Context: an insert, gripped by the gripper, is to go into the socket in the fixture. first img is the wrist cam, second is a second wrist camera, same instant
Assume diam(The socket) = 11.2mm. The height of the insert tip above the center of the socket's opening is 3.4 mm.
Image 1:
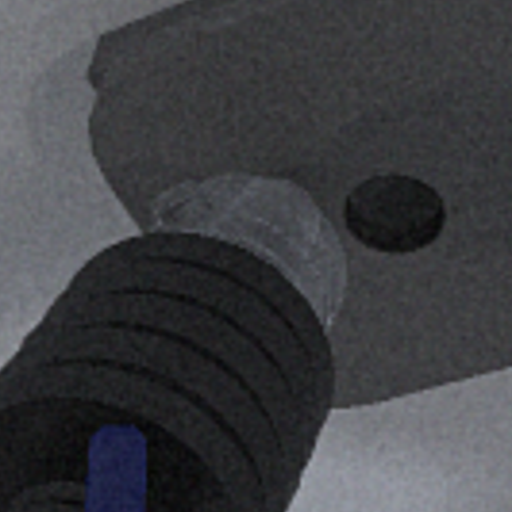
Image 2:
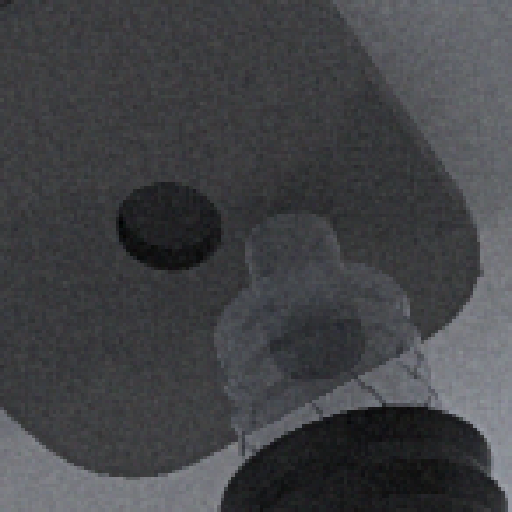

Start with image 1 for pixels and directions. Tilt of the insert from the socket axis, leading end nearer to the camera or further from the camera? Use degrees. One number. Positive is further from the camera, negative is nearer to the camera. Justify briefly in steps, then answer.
Leading end at [276, 217]
30 mm back along its center line: [204, 341]
If it were straight, that would be at [243, 403]
The difference has a component of 48.1 px nearer to the camera
At about 7.08 px/mm, that's 48.1 / 7.08 = 6.8 mm
Its tail end leans asin(6.8 / 30) = 13° that way, so its leading end points further from the camera
So: 13

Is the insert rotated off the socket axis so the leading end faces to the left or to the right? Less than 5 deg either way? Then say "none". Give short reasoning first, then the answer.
Leading end at [276, 217]
30 mm back along its center line: [204, 341]
If it were straight, that would be at [243, 403]
The difference has a component of 45.3 px to the left
At about 10.07 px/mm, that's 45.3 / 10.07 = 4.5 mm
Its tail end leans asin(4.5 / 30) = 9° that way, so its leading end points to the right
So: right

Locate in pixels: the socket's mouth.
[394, 214]

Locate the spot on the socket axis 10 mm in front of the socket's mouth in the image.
[389, 271]

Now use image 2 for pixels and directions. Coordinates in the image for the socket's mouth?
[169, 228]

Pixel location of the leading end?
[289, 242]

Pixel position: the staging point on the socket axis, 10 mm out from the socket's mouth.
[168, 279]

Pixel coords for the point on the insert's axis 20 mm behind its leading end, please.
[328, 380]

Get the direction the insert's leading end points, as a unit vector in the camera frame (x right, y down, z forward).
[-0.28, -0.83, 0.49]

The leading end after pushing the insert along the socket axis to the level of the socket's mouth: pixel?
[288, 225]

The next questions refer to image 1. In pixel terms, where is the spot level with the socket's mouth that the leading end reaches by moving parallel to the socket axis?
[280, 198]

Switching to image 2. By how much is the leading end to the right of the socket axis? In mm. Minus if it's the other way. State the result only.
13.2
